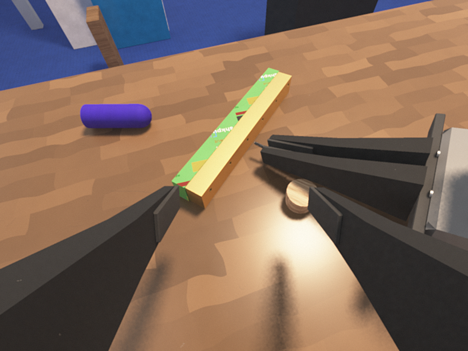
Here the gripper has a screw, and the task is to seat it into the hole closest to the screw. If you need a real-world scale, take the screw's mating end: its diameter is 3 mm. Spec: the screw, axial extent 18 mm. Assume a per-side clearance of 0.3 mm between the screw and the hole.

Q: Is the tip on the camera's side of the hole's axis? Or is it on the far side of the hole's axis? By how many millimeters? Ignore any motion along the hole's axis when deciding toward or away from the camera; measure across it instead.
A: Unclear from this view: somewhere between 5.0 mm to the camera's side and 8.0 mm to the far side. I'd look again from closer, or from another side.
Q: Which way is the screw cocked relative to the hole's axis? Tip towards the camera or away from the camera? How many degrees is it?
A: Can't tell exactly from this view: somewhere between 62° towards and 14° away. I'd look again from closer, or from another side.
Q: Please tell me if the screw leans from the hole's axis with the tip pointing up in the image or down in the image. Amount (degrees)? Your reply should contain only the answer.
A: Up, 3°
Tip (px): (254, 142)
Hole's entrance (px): (247, 139)
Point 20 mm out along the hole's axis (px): (266, 147)
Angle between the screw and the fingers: 18°
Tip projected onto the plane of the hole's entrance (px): (247, 139)
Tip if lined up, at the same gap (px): (255, 143)
